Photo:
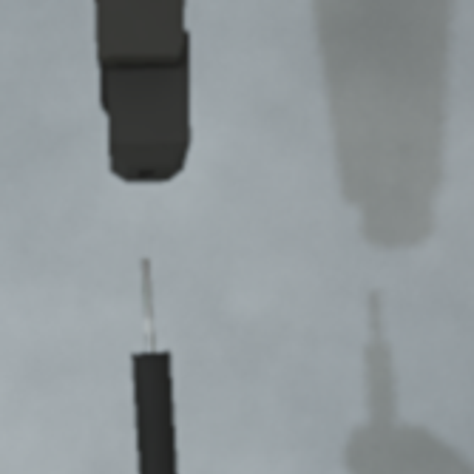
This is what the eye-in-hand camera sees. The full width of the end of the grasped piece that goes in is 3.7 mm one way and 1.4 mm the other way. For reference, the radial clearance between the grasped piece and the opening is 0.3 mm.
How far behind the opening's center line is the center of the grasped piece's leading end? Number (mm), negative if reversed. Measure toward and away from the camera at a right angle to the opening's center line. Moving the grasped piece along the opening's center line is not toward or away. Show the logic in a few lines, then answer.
Tip at [145, 259], opening at [146, 174]
Gap along the axis ≈ 9.6 mm
Pushed straight in, it lands at [144, 194]
Its miss has a component of 19.6 px away from the viewer
Scale that way ≈ 1.86 px/mm
Offset = 19.6 / 1.86 = 10.5 mm
Answer: 10.5
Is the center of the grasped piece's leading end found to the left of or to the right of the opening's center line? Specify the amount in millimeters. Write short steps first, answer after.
Tip at [145, 259], opening at [146, 174]
Gap along the axis ≈ 9.6 mm
Pushed straight in, it lands at [144, 194]
Its miss has a component of 2.3 px to the left
Scale that way ≈ 7.11 px/mm
Offset = 2.3 / 7.11 = 0.3 mm
Answer: 0.3 mm left
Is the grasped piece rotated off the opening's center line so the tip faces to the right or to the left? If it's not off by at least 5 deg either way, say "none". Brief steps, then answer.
Tip at [145, 259]
20 mm back along its center line: [153, 395]
If it were straight, that would be at [147, 395]
The difference has a component of 6.2 px to the right
At about 6.78 px/mm, that's 6.2 / 6.78 = 0.9 mm
Its rear end leans asin(0.9 / 20) = 3° that way, so its tip points to the left
Answer: none
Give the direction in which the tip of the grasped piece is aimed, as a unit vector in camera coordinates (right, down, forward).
[-0.06, -1.00, -0.06]
